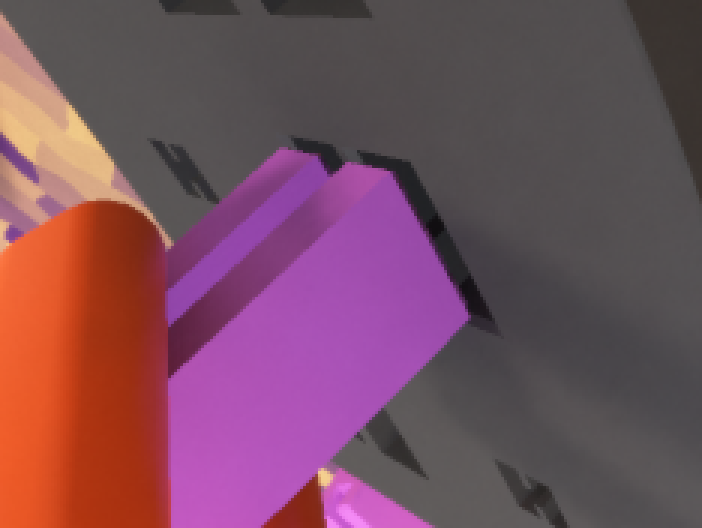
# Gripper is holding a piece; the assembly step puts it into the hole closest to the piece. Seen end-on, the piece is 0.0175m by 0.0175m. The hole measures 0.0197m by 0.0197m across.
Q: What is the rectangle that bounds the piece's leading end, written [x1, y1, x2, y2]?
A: [305, 152, 459, 297]
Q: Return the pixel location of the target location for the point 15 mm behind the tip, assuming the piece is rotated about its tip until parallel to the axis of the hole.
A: x=271, y=329
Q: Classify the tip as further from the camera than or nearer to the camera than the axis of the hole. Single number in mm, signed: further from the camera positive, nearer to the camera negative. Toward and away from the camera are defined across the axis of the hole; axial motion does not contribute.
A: -0.7
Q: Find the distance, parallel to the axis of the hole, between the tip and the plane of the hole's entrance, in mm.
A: 0.2 mm
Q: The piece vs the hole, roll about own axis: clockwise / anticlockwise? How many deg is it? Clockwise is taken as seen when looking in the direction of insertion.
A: 1° anticlockwise
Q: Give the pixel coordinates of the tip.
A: x=380, y=223
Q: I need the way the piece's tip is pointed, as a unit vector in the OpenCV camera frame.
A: [0.73, -0.67, 0.12]
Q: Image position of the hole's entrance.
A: x=387, y=231
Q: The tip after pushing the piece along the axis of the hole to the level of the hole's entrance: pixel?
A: x=382, y=222
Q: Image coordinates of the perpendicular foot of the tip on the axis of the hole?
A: x=386, y=233
